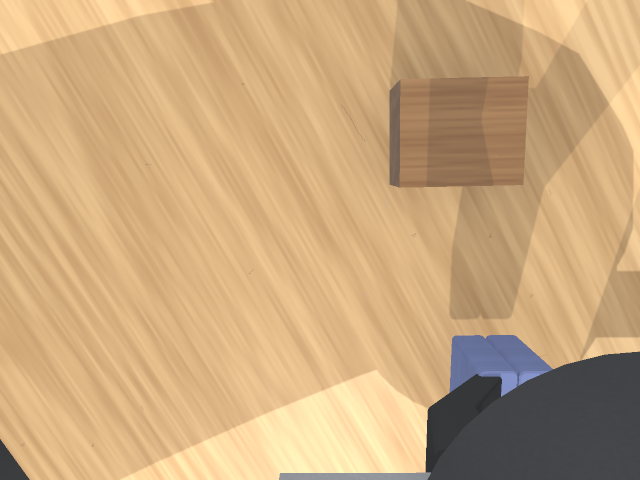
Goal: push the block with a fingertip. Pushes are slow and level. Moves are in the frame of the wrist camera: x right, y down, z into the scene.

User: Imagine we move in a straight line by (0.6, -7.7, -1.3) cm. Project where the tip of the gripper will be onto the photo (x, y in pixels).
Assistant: (519, 122)

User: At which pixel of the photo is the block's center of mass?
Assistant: (452, 135)

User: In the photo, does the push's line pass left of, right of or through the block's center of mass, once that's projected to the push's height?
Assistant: Right of it

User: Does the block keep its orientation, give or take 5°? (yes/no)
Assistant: no

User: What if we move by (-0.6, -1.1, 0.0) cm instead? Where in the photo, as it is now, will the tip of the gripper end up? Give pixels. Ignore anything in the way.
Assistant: (465, 339)

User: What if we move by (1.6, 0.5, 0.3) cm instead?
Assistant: (526, 385)

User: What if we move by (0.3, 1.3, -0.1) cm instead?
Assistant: (493, 413)
